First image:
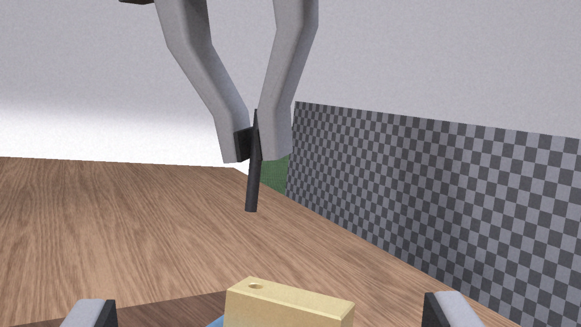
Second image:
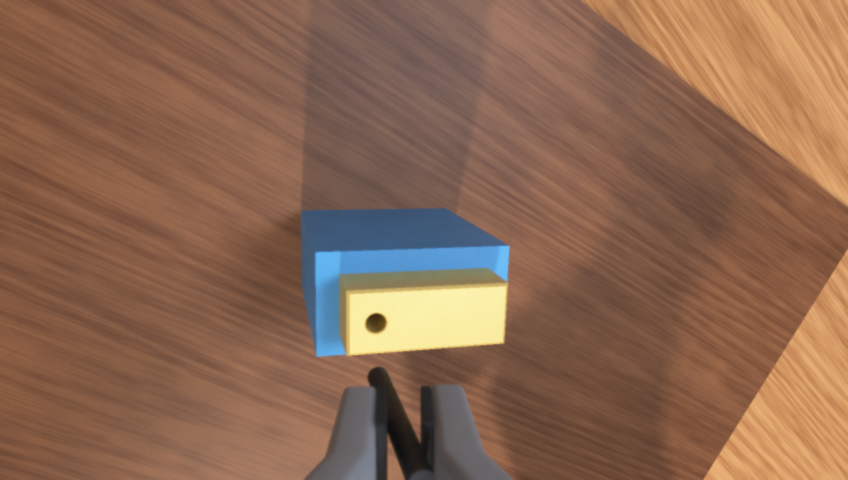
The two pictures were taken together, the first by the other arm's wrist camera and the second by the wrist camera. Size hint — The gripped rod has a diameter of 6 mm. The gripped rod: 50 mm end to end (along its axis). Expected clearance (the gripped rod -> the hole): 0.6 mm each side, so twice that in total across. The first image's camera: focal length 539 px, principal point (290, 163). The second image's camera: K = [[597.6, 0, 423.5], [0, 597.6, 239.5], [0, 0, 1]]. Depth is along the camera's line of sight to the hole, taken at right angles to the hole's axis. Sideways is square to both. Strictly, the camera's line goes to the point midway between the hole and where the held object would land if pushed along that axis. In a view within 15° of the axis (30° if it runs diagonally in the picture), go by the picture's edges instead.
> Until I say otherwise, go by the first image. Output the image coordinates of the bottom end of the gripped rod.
(250, 210)

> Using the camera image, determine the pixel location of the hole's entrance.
(255, 285)

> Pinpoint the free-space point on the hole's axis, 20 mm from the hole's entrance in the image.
(259, 247)

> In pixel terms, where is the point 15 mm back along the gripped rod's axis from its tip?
(253, 181)

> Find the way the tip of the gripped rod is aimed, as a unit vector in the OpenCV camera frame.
[-0.11, 0.99, 0.13]

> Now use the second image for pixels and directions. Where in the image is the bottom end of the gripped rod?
(377, 376)

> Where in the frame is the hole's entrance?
(376, 323)

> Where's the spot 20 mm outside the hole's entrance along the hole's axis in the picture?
(387, 345)

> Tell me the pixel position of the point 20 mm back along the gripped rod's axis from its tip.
(392, 411)

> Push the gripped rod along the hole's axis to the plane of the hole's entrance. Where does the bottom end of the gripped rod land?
(357, 328)

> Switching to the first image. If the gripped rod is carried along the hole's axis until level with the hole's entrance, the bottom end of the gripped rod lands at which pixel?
(243, 283)

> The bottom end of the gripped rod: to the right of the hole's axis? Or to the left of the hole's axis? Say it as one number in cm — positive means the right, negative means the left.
-0.6

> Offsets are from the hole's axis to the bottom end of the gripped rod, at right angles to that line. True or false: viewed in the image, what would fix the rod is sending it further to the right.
True
